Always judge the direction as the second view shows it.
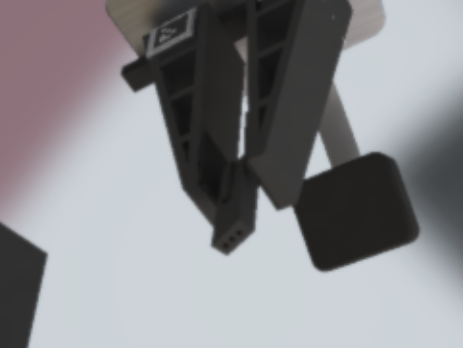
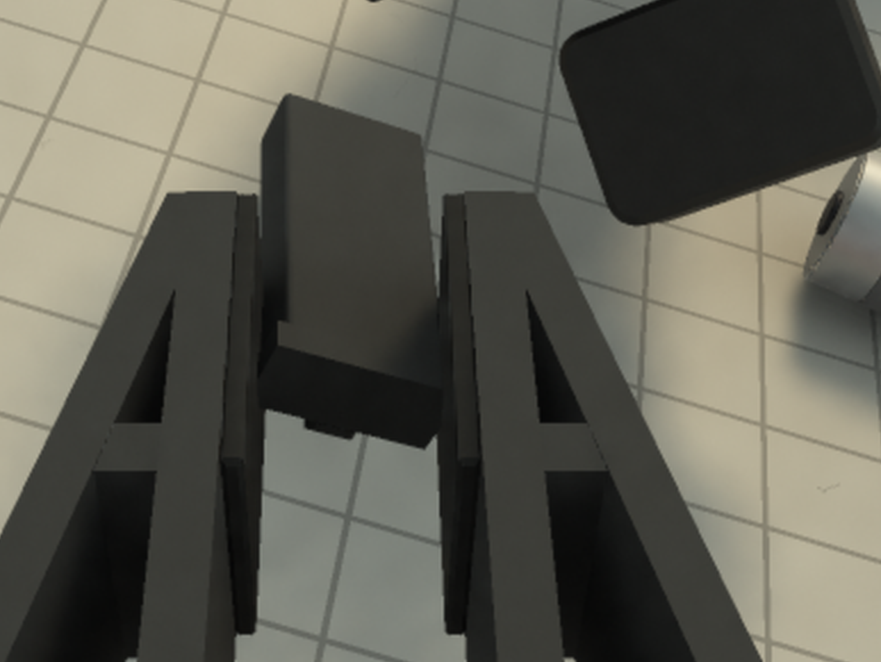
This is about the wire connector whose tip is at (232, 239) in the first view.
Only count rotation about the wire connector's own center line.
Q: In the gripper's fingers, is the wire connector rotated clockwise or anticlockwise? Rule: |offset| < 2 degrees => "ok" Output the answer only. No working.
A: Clockwise
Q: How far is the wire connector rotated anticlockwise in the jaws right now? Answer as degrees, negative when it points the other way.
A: -23
